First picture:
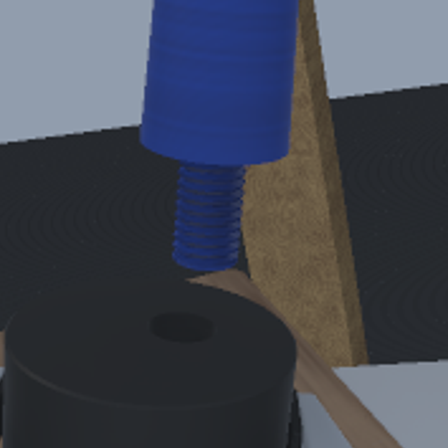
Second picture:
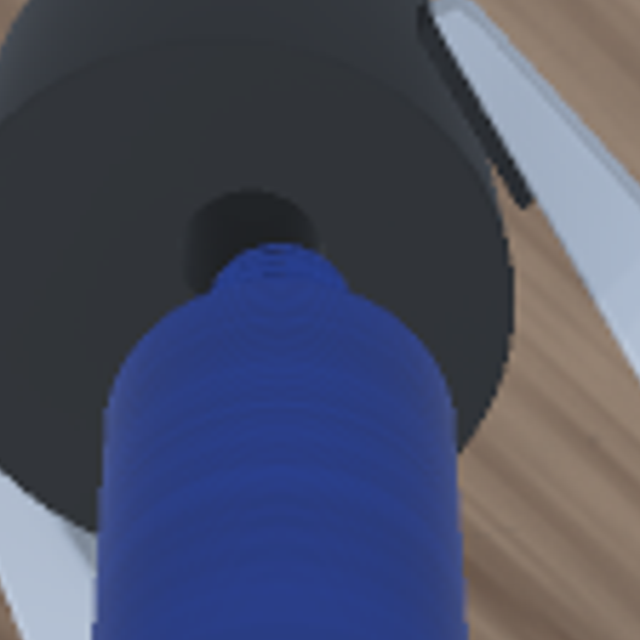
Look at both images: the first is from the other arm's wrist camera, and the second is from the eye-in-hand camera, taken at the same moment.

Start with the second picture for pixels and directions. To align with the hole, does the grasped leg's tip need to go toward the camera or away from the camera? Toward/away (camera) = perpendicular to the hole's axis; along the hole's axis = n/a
Away
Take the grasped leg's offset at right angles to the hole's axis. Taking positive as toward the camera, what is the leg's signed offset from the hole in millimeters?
+1.5 mm
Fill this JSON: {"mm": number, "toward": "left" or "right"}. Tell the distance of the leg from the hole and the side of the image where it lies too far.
{"mm": 2.1, "toward": "right"}
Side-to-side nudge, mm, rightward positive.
-2.1 mm
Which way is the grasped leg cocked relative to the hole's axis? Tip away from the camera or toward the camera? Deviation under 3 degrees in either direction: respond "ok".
ok
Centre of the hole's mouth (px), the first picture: [182, 327]
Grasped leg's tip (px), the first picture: [204, 259]
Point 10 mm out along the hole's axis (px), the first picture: [186, 266]
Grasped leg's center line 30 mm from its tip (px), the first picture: [221, 57]
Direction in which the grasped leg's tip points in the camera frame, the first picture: [-0.08, 0.93, 0.36]
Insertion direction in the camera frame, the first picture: [-0.08, 0.93, 0.36]
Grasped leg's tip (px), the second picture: [279, 305]
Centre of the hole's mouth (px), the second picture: [250, 255]
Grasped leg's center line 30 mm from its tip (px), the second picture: [279, 546]
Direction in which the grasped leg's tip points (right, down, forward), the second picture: [0.00, -0.36, 0.93]
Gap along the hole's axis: 11.2 mm
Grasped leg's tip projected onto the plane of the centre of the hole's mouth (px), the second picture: [279, 237]
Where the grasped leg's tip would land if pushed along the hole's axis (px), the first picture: [199, 327]
